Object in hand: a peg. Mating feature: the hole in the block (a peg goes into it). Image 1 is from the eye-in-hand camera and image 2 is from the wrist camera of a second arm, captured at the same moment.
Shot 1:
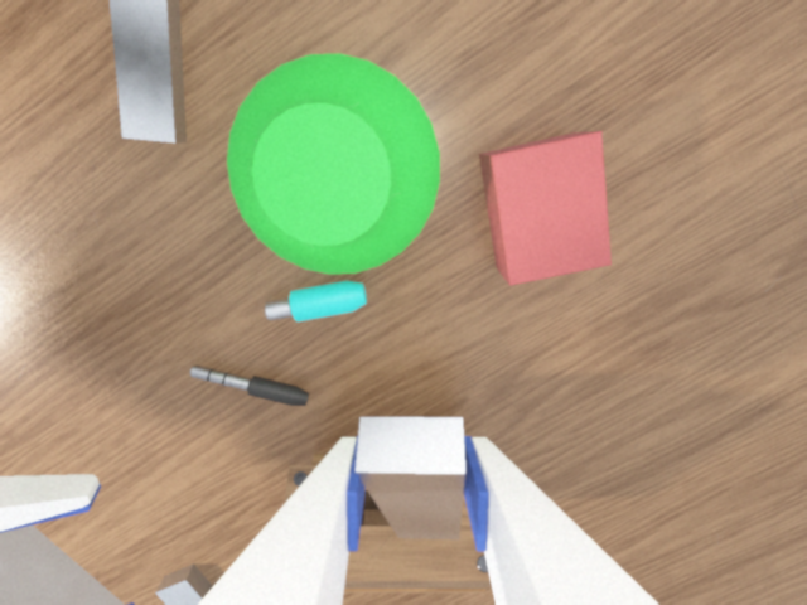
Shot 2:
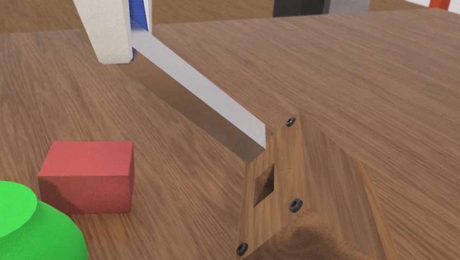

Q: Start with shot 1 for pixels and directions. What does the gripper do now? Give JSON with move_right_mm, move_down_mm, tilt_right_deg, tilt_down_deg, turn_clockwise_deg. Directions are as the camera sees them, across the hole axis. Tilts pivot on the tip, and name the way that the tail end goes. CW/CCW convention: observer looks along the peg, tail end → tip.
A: {"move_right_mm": -15.3, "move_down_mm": -7.0, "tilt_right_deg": 5, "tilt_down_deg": 0, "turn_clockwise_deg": -2}
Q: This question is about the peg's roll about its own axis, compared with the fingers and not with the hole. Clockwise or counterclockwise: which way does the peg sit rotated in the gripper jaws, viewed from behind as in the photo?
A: Clockwise
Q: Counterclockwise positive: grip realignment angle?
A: +2°
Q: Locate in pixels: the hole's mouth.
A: [387, 507]
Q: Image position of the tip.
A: [428, 522]
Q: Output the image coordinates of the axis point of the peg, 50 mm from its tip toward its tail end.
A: [421, 491]
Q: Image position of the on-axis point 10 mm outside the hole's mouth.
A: [387, 502]
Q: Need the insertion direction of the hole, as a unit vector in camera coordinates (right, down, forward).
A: [0.00, 0.56, 0.83]
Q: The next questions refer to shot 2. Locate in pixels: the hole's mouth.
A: [264, 184]
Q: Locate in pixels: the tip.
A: [257, 143]
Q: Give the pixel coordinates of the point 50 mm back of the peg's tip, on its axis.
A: [173, 79]
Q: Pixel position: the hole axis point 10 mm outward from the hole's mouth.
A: [247, 171]
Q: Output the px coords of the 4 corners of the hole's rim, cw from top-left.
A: [255, 179], [274, 162], [273, 190], [253, 208]
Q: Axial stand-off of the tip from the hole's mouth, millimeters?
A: 11 mm
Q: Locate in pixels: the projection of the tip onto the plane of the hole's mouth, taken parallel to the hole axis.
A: [274, 158]
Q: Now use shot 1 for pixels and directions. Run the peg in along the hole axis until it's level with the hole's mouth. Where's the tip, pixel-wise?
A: [427, 527]
